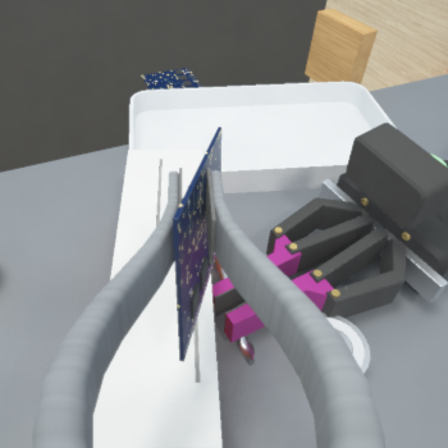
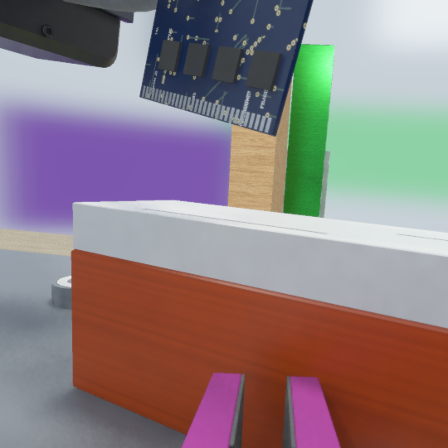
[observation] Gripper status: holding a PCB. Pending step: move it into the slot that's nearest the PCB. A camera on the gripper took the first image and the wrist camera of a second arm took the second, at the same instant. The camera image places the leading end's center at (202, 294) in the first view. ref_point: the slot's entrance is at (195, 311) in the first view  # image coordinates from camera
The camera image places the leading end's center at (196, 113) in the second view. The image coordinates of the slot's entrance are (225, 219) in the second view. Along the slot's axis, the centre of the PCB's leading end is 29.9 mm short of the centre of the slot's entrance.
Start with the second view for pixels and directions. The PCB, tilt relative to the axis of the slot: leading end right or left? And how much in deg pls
11° left
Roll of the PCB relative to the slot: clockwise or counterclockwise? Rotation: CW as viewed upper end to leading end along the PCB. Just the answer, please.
Clockwise
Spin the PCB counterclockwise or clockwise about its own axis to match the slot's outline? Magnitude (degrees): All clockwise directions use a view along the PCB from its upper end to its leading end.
15° counterclockwise
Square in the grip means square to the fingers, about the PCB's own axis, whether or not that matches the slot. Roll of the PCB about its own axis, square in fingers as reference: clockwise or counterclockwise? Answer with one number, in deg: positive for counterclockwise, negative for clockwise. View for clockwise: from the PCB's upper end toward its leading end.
-15
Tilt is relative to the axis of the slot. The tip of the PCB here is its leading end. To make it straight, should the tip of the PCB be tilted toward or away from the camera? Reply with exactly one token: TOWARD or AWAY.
TOWARD
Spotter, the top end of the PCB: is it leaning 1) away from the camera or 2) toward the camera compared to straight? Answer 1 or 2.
2
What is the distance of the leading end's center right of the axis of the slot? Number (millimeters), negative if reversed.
-9.5
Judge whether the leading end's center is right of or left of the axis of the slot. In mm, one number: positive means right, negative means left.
-9.5
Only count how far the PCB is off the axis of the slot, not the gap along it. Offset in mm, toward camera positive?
-4.6 mm
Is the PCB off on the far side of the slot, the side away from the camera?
Yes
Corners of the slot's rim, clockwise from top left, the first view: (191, 256), (195, 256), (200, 380), (195, 380)
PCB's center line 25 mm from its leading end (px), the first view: (202, 243)
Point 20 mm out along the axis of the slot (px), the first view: (196, 286)
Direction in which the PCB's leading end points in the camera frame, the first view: [0.03, 0.86, 0.51]
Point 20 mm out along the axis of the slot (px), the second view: (228, 150)
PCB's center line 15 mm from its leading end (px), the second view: (208, 60)
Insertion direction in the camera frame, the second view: [-0.08, 0.98, 0.17]
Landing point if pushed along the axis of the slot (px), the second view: (192, 216)
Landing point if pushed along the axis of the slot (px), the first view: (200, 332)
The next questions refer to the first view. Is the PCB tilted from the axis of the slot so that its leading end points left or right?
Right
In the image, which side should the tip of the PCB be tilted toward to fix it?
Left
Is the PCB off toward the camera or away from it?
toward
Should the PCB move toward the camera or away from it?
away
